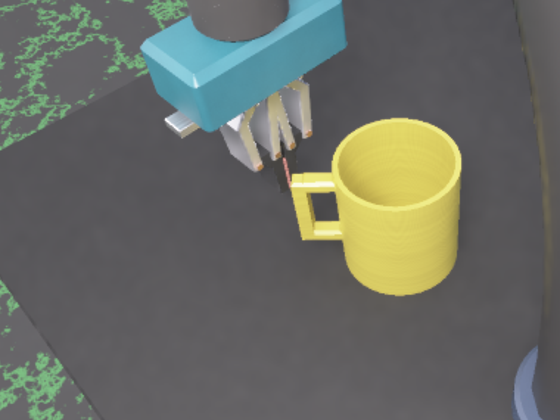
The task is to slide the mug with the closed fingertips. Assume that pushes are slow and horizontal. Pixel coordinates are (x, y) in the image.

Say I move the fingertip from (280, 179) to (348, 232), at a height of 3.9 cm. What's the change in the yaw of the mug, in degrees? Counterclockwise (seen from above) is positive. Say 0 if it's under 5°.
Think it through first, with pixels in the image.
In the image, it goes mostly right.
The center of mass is at (390, 215).
The push's line passes below the center of mass.
Pushing right, below the center of mass, turns it counterclockwise.
Answer: 34
